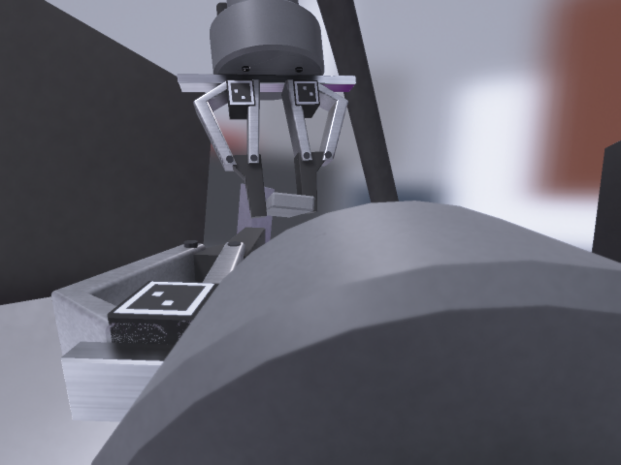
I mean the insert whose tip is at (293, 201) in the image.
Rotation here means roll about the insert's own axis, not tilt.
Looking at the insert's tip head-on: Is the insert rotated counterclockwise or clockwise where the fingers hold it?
clockwise
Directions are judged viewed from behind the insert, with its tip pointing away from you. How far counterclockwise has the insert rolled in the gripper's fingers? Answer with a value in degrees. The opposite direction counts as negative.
10
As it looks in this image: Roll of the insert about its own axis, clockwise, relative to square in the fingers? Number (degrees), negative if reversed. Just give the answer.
10
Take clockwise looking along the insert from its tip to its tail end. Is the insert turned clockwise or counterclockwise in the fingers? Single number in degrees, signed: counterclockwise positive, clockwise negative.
-10
